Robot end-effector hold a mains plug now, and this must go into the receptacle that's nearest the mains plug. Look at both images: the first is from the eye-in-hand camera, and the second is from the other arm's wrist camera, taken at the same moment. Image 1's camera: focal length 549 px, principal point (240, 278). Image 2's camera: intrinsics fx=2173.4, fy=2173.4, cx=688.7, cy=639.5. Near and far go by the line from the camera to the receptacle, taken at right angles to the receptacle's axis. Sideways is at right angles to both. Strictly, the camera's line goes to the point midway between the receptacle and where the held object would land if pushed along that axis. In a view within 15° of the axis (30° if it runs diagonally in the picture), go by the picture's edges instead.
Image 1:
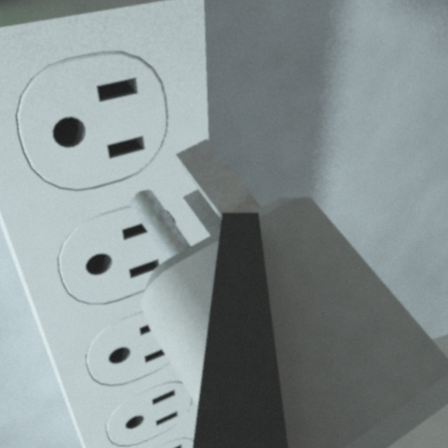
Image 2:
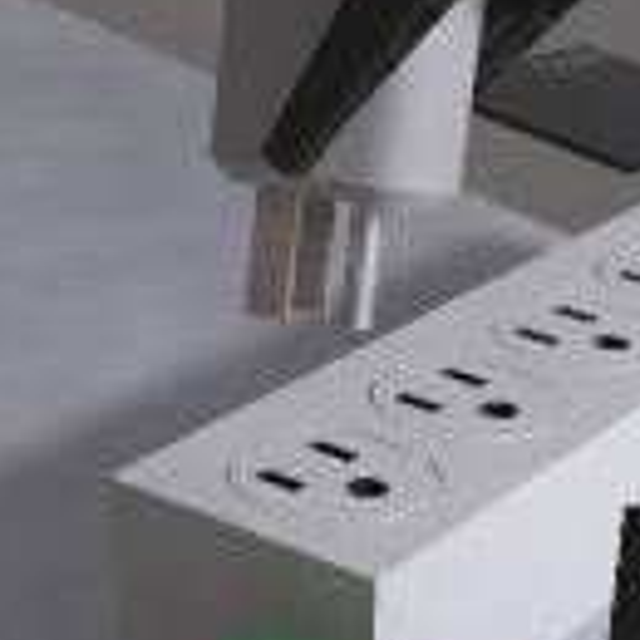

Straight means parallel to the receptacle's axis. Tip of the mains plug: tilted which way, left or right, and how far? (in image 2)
6° to the left

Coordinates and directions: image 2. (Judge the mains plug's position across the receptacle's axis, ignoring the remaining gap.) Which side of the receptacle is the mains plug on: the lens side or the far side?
the far side

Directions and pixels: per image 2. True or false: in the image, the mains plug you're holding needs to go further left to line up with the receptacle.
False

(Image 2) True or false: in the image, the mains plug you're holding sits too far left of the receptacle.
True

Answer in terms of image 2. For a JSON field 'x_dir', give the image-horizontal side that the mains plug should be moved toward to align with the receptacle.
right

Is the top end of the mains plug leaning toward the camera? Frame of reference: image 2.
No
